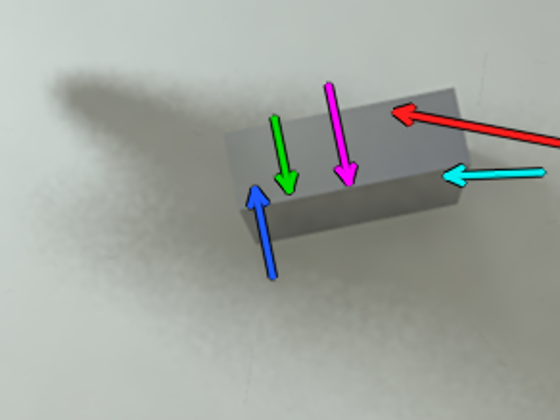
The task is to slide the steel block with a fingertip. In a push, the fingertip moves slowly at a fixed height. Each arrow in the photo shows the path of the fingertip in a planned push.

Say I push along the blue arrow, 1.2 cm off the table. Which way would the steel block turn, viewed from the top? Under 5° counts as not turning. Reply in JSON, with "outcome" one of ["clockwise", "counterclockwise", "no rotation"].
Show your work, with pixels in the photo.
The push goes from (272, 276) to (255, 189).
In the photo, it goes mostly up.
The center of mass is at (348, 171). Projected to the push's height, it's at (349, 178).
The push's line passes left of the center of mass.
Pushing up, left of the center of mass, turns it clockwise.
Answer: {"outcome": "clockwise"}
